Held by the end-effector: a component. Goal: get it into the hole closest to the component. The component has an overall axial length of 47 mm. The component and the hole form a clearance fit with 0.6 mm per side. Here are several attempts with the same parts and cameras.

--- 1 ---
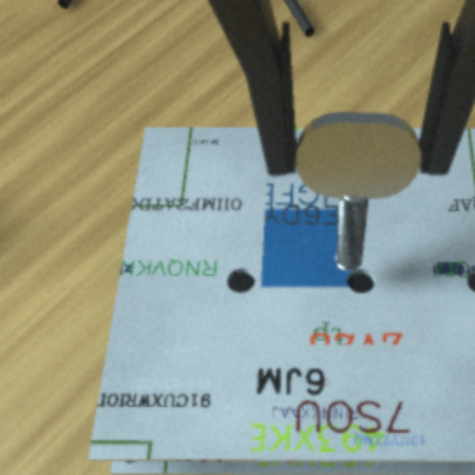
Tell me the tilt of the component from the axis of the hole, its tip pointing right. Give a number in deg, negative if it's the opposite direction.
0

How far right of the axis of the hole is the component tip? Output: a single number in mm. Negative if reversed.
-4

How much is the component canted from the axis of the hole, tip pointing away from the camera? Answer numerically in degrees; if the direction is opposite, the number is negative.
-13

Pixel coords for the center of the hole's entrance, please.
(361, 281)

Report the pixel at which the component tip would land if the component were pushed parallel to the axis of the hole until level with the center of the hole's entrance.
(347, 281)

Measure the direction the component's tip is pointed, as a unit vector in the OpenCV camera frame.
[-0.03, 0.60, 0.80]

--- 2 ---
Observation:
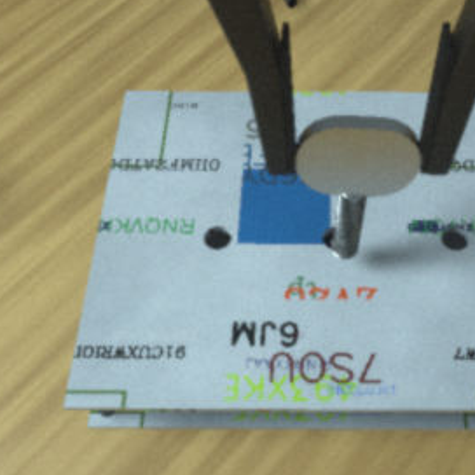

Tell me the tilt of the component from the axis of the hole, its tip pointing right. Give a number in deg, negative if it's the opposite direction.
-3

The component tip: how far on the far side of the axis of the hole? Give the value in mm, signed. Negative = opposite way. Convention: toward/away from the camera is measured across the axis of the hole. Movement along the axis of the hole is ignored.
-9

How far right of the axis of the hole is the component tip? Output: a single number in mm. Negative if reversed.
+3

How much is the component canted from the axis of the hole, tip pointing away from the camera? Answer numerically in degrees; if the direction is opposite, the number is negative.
-5

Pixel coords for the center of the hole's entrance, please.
(336, 238)

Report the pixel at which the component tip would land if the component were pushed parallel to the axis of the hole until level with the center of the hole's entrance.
(344, 261)

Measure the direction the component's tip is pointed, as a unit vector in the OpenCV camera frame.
[-0.06, 0.48, 0.88]

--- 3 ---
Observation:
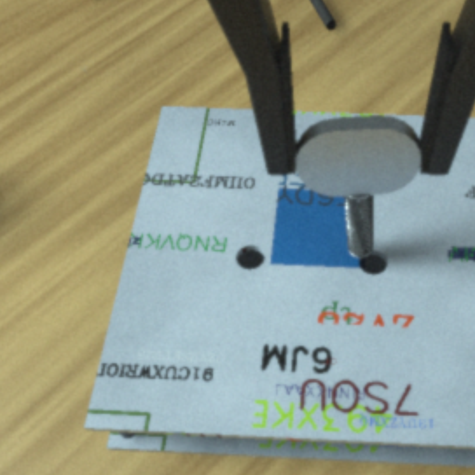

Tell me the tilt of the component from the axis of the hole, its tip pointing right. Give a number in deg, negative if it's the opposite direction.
+5

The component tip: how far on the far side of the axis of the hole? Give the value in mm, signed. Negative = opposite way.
+2

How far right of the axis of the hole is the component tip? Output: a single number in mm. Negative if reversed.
-4

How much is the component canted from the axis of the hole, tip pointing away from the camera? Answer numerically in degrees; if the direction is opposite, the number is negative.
-1

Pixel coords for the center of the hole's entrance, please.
(373, 262)

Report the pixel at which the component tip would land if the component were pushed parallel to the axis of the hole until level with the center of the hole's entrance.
(360, 255)

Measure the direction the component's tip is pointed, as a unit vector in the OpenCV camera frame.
[0.08, 0.46, 0.88]

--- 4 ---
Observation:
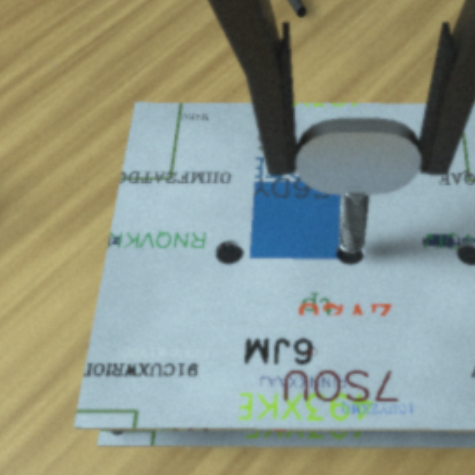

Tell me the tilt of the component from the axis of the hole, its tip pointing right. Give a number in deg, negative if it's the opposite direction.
0

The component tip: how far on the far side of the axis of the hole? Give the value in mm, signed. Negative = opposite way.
0

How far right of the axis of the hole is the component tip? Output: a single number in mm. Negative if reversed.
0

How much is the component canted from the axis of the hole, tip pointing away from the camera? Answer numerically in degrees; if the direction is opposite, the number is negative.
0

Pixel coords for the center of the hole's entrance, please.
(350, 252)

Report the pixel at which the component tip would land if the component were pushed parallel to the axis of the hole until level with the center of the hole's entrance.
(351, 252)

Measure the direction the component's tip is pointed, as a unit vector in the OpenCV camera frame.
[0.00, 0.41, 0.91]
